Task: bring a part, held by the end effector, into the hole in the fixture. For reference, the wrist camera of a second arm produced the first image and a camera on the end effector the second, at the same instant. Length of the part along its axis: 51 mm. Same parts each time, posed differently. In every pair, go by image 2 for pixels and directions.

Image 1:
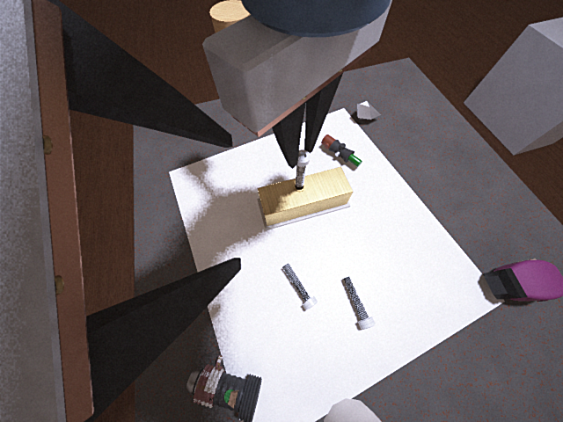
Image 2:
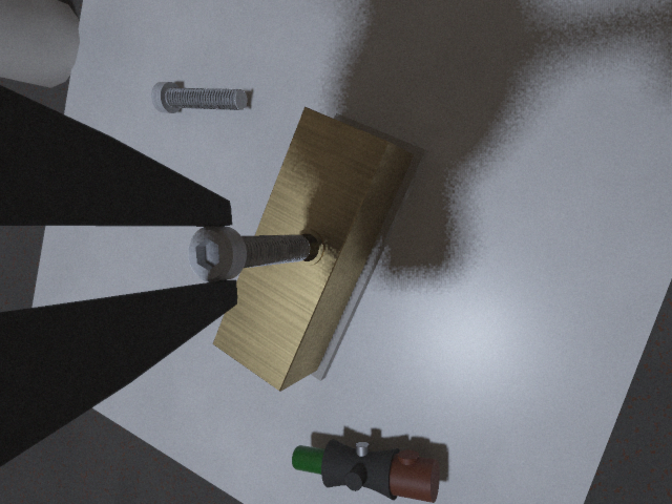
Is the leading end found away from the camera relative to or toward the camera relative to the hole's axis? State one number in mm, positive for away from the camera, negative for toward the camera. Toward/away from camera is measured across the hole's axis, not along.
0.0
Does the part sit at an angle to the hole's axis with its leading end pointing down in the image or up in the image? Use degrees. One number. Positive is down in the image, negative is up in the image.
0.0
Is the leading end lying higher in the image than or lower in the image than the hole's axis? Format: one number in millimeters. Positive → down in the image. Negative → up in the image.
0.0
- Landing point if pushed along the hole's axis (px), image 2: x=306, y=247
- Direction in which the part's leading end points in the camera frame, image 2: [0.42, -0.04, 0.91]

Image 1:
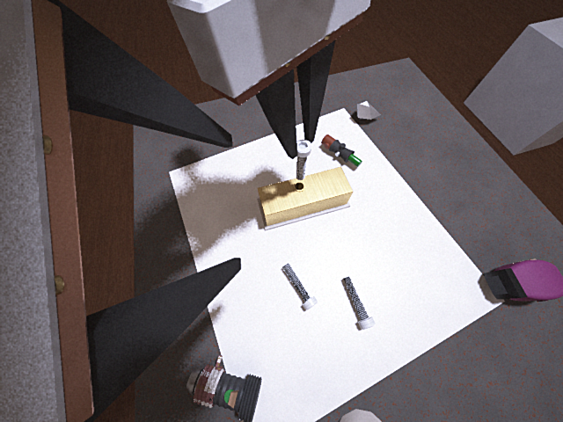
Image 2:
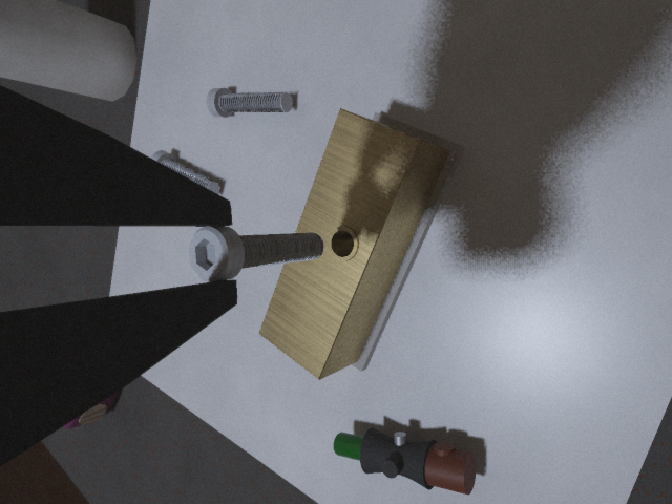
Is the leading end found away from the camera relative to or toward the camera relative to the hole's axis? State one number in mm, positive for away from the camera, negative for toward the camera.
-0.1
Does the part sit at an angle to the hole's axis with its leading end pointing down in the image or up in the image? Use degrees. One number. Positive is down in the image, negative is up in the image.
0.0
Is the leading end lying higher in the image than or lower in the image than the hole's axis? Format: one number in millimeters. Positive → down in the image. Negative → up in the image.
+0.1
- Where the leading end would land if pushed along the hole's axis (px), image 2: x=342, y=244
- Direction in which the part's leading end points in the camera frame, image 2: [0.54, -0.06, 0.84]

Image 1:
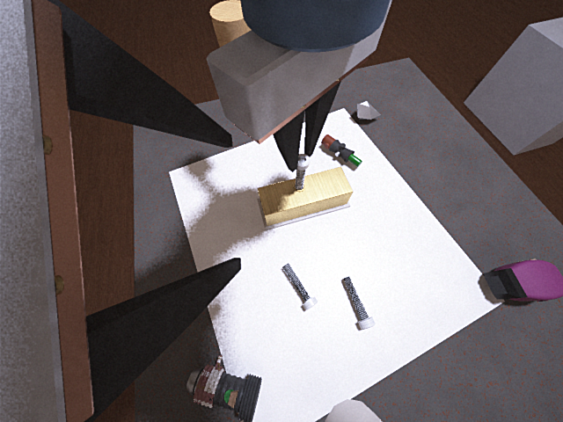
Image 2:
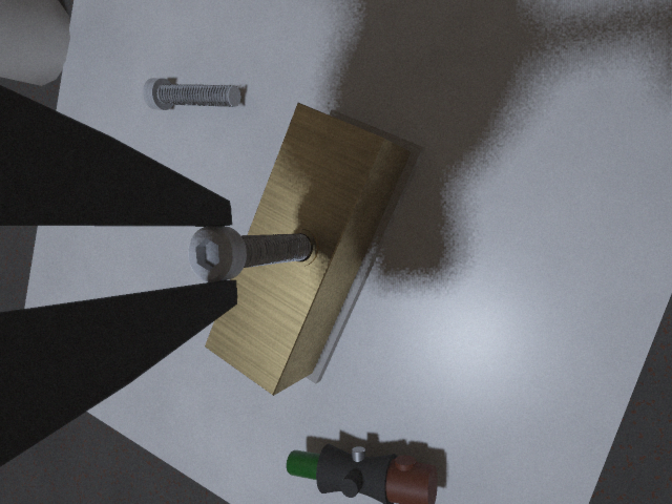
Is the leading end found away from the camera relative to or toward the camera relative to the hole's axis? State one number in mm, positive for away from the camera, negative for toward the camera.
0.0
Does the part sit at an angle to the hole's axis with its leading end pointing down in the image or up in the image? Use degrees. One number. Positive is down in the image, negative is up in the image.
-0.3
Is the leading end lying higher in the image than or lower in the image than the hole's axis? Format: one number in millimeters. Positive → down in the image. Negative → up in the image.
-0.2
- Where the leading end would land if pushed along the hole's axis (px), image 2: x=299, y=247
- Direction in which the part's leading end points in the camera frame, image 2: [0.42, -0.05, 0.90]

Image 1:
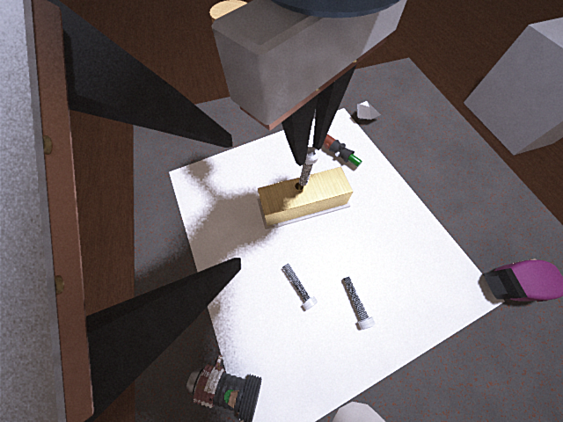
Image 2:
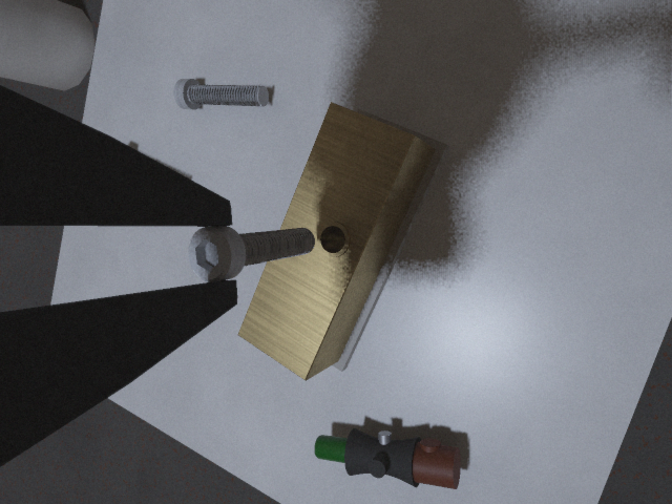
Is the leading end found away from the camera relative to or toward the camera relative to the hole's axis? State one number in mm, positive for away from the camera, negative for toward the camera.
+4.9
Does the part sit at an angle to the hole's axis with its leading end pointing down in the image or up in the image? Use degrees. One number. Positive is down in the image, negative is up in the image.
-3.1
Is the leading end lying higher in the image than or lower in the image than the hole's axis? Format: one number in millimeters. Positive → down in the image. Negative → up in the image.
+0.1
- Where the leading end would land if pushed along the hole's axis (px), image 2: x=321, y=240
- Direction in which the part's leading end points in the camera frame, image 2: [0.46, -0.10, 0.88]

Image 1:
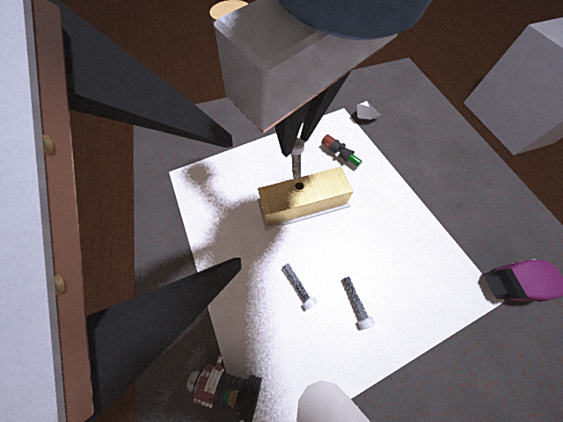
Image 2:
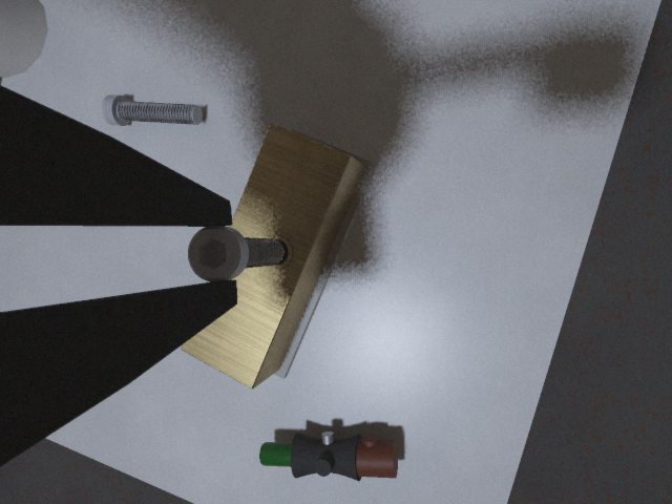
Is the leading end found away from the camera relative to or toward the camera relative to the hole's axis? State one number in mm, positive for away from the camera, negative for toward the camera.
-4.9
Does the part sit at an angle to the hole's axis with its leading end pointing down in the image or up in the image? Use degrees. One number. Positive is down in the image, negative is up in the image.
+0.6
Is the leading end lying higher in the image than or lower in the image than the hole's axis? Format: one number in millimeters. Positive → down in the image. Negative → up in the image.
-0.2
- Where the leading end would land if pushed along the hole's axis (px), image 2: x=287, y=251
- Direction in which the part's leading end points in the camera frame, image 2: [0.18, -0.01, 0.98]
